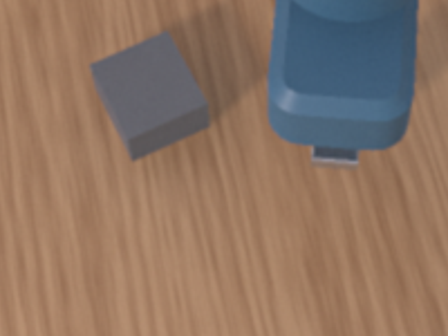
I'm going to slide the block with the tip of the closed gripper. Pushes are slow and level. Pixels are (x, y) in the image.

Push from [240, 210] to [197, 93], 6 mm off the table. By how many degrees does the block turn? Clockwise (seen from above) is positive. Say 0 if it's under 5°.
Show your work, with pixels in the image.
In the image, it goes mostly up.
The center of mass is at [150, 95]. Projected to the push's height, it's at [150, 100].
The push's line passes right of the center of mass.
Pushing up, right of the center of mass, turns it counterclockwise.
Answer: -40
